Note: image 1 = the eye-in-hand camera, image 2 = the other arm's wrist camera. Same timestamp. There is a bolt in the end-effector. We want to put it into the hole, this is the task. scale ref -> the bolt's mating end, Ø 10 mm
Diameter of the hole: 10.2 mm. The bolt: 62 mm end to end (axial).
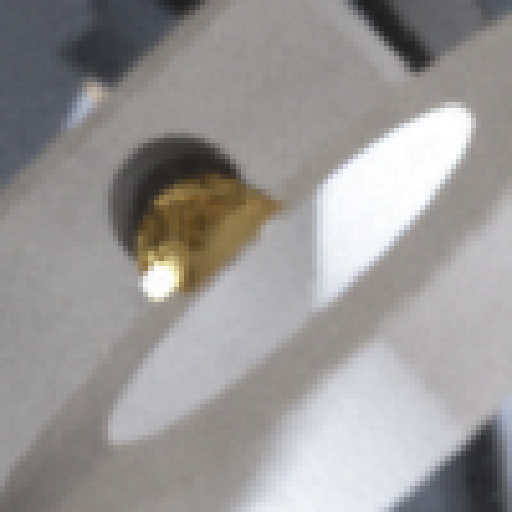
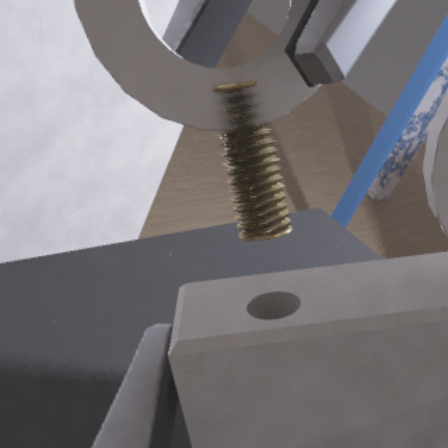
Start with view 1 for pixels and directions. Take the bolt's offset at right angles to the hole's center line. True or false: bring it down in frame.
False
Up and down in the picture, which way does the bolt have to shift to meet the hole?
Up
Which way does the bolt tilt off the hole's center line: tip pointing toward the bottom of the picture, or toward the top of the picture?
up
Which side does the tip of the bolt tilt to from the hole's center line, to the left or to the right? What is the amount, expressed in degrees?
left, 11°
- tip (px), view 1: [207, 249]
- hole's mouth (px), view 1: [177, 205]
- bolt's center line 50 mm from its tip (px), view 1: [363, 342]
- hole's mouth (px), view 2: [273, 305]
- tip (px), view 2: [266, 234]
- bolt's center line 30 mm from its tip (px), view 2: [230, 58]
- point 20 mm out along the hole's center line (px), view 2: [259, 204]
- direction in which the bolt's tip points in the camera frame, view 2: [0.16, 0.92, 0.35]
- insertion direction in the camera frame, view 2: [0.06, 0.84, 0.55]
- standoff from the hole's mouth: 12.3 mm
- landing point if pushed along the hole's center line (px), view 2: [274, 292]
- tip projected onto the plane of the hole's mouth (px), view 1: [217, 254]
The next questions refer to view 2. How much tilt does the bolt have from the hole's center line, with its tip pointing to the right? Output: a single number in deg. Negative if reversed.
3
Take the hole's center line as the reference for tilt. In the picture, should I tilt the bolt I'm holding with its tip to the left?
Yes
